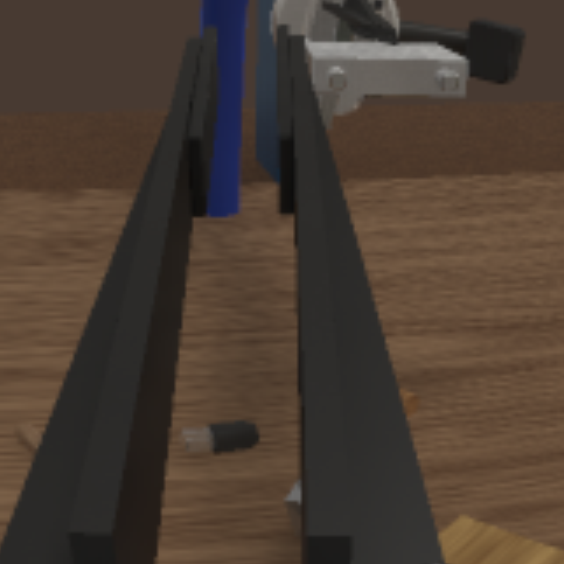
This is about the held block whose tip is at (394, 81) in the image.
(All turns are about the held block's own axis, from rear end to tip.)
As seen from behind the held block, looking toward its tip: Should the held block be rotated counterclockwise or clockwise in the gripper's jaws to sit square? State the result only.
Counterclockwise
